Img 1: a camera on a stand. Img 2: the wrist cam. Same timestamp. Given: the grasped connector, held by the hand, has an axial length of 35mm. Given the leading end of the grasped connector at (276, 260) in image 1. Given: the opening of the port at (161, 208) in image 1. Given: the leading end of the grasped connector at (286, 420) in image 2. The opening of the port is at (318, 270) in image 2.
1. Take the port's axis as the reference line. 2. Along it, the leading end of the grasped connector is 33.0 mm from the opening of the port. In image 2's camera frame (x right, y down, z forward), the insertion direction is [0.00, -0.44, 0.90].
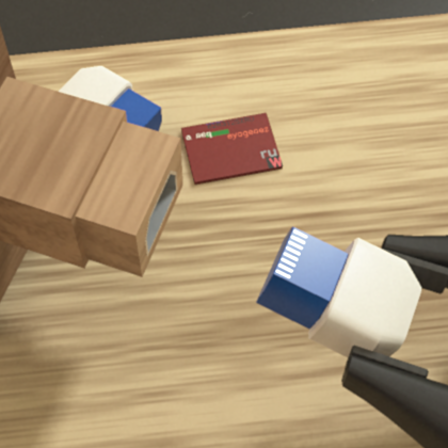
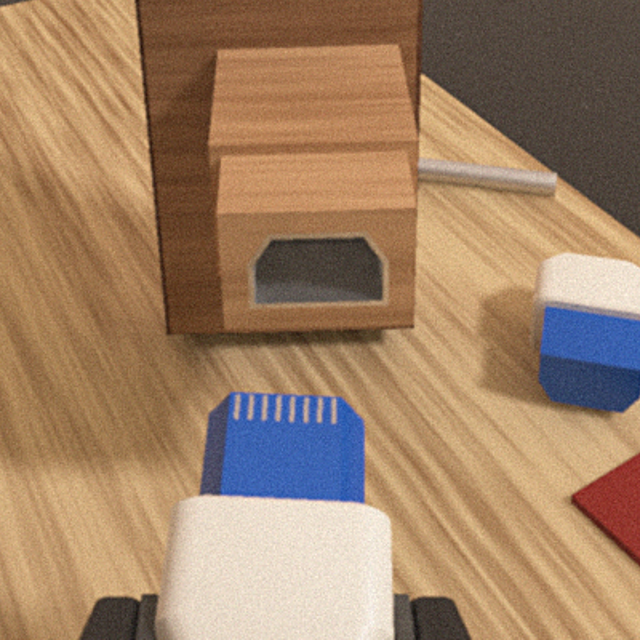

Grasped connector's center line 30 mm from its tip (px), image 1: (386, 313)
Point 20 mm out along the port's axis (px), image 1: (233, 231)
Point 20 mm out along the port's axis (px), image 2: (322, 360)
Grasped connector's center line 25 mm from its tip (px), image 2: (275, 617)
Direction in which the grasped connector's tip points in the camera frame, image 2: [0.06, -0.62, 0.78]
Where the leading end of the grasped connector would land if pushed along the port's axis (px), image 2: (284, 261)
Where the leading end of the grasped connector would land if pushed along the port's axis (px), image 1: (153, 221)
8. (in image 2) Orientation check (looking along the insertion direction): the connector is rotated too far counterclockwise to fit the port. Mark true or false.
False
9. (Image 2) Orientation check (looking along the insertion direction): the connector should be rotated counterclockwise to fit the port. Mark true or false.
True
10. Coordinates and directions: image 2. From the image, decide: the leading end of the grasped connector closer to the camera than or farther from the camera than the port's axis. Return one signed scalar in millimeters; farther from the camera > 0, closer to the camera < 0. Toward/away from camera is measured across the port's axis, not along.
-1.9
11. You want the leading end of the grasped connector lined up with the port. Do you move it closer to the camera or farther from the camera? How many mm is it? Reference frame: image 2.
Farther, 1.9 mm
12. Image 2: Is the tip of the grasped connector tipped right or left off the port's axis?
Right
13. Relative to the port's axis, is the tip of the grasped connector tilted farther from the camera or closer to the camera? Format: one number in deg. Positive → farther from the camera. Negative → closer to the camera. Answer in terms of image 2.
-12
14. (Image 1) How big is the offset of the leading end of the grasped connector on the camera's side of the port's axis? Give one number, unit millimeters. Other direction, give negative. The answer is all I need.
4.1
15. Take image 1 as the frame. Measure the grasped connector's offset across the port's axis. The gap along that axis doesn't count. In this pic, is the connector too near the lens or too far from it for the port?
Too near
